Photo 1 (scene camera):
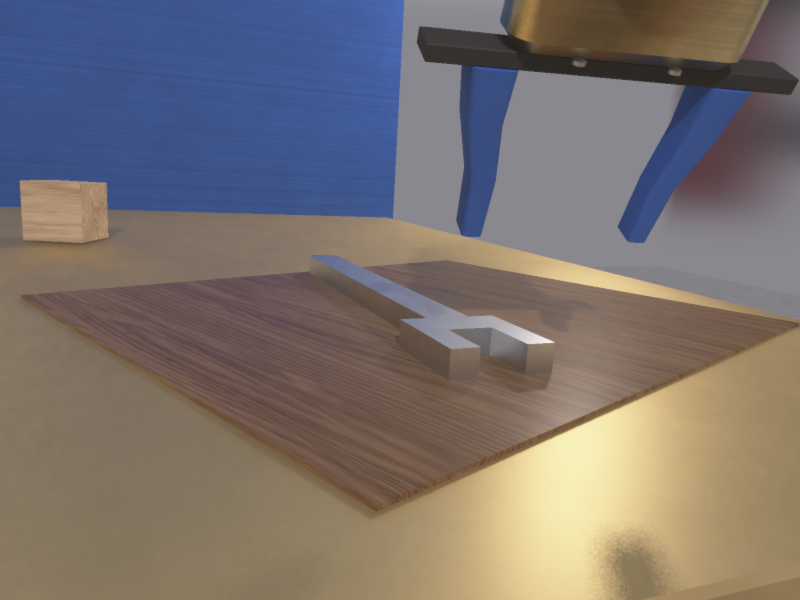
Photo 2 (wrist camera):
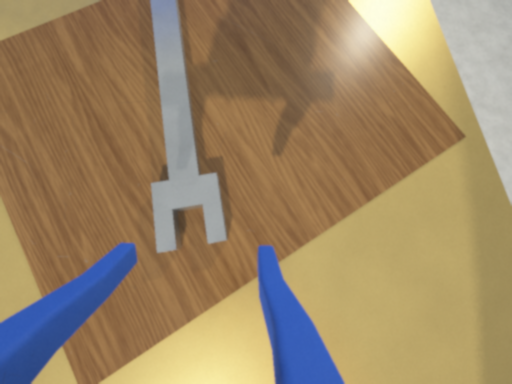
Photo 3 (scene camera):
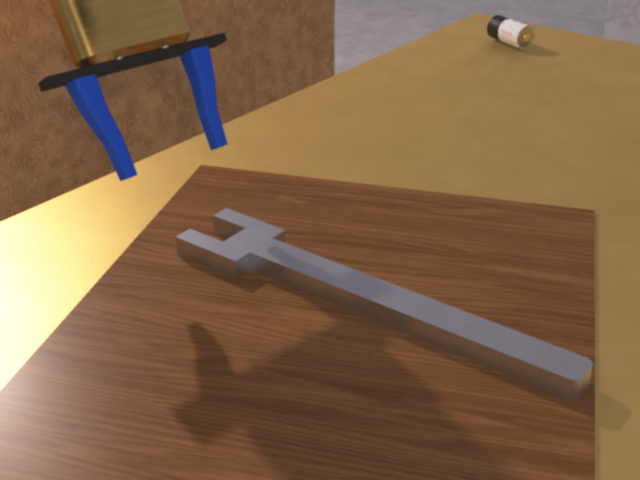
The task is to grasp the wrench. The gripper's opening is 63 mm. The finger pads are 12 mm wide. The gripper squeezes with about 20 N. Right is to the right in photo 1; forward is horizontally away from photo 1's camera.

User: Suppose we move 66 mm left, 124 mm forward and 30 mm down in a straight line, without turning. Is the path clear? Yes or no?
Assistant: Yes
